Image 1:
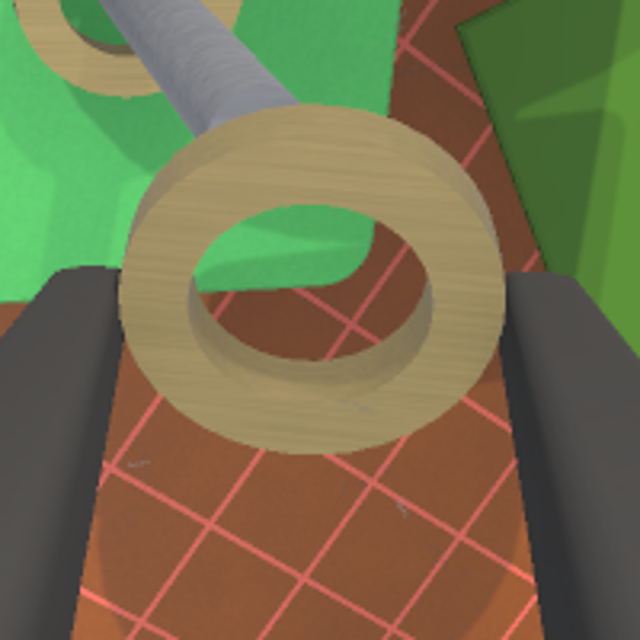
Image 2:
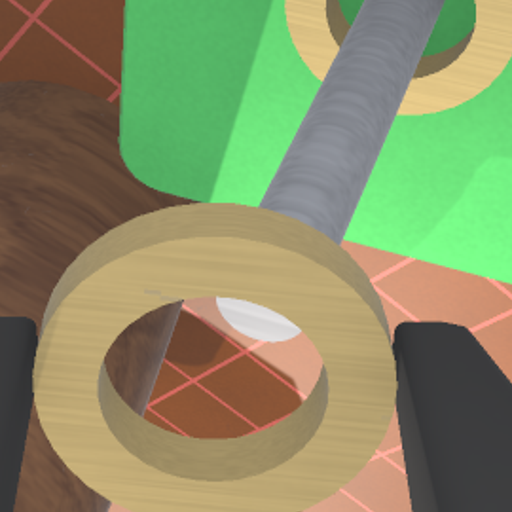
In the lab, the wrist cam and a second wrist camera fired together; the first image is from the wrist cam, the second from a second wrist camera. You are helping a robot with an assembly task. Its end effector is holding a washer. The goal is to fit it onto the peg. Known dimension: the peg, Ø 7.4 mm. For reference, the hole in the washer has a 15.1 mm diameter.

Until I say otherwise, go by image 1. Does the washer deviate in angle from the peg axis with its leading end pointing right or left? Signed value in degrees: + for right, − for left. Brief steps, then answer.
Leading end at (309, 267)
10 mm back along its center line: (308, 362)
If it were straight, that would be at (362, 338)
The difference has a component of 49.3 px left
At about 16.47 px/mm, that's 49.3 / 16.47 = 3.0 mm
Its back end leans asin(3.0 / 10) = 17° that way, so its leading end points right
Answer: 17
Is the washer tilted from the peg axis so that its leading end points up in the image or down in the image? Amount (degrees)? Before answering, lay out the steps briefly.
Leading end at (309, 267)
10 mm back along its center line: (308, 362)
If it were straight, that would be at (362, 338)
The difference has a component of 23.2 px down in the image
At about 15.17 px/mm, that's 23.2 / 15.17 = 1.5 mm
Its back end leans asin(1.5 / 10) = 9° that way, so its leading end points up in the image
Answer: 9 degrees up
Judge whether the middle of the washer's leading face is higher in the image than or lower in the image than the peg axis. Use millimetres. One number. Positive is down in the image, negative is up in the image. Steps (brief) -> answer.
Leading end at (309, 267), peg at (258, 136)
Gap along the axis ≈ 11.5 mm
Pushed straight on, it lands at (261, 202)
Its miss has a component of 66.3 px down in the image
Scale that way ≈ 13.23 px/mm
Offset = 66.3 / 13.23 = 5.0 mm
Answer: 5.0
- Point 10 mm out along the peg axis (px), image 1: (301, 187)
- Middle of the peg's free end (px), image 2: (261, 304)
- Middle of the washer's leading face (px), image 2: (212, 353)
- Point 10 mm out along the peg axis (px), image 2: (220, 391)
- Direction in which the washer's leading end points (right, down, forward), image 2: [0.10, -0.57, 0.82]
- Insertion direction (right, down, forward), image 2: [0.39, -0.64, 0.66]
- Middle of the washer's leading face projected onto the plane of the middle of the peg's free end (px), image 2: (261, 253)
